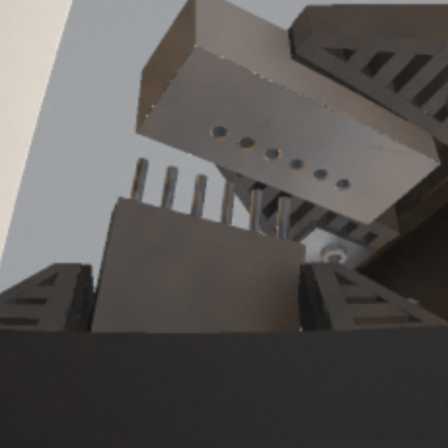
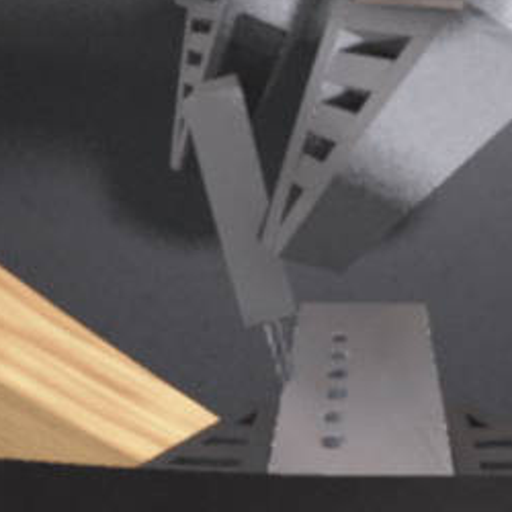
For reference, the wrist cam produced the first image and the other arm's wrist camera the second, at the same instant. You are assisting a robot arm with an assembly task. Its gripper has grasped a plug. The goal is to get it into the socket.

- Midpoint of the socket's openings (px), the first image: [284, 160]
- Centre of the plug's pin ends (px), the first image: [215, 181]
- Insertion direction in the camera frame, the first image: [0.03, -0.77, 0.64]
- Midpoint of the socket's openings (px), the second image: [336, 382]
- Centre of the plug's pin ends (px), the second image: [280, 335]
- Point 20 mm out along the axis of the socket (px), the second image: [335, 236]
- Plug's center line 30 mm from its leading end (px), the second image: [225, 127]
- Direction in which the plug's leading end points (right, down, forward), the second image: [0.20, 0.88, 0.43]
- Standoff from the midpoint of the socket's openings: 2.2 mm
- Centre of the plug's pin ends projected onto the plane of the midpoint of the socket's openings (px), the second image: [280, 349]
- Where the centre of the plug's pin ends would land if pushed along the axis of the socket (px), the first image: [215, 171]

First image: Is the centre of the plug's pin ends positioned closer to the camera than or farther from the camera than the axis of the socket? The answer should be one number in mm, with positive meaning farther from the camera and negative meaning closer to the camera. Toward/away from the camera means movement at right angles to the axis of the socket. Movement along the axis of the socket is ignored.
1.8

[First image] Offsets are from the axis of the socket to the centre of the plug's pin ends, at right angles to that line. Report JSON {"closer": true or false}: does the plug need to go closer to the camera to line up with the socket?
{"closer": true}

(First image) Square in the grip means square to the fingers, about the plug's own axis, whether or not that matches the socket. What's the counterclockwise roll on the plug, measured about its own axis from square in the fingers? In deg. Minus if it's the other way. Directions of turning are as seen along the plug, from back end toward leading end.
-17

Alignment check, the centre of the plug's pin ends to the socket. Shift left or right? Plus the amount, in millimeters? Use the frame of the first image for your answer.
Right, 11.8 mm

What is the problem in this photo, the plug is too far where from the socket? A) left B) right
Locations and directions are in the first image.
A

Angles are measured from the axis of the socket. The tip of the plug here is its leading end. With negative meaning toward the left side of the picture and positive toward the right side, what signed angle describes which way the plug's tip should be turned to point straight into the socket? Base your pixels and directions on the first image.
-7°

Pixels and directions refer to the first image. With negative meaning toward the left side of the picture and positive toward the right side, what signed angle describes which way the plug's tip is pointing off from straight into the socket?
+7°

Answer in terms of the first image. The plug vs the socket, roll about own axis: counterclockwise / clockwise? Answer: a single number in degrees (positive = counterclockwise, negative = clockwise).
11

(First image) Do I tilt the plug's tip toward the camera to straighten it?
No.

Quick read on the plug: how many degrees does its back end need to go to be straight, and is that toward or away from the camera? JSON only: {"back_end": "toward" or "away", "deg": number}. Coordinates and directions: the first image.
{"back_end": "toward", "deg": 9}

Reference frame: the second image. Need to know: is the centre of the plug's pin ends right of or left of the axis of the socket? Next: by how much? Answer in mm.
Left, 7.4 mm

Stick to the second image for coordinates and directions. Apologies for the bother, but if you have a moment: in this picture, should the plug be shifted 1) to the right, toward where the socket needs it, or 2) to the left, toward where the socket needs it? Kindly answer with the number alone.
1
